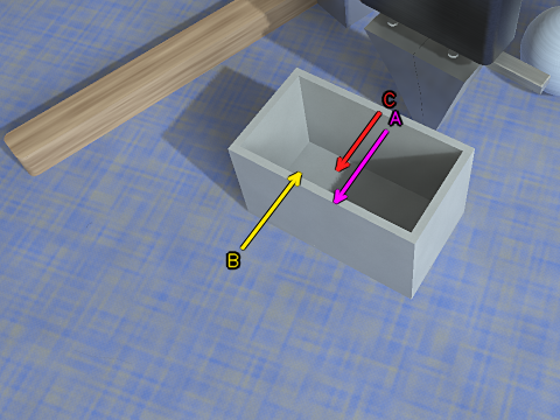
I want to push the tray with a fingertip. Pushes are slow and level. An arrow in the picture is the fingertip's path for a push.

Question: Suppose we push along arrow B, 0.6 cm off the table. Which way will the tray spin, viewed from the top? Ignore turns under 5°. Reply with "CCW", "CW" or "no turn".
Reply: CW
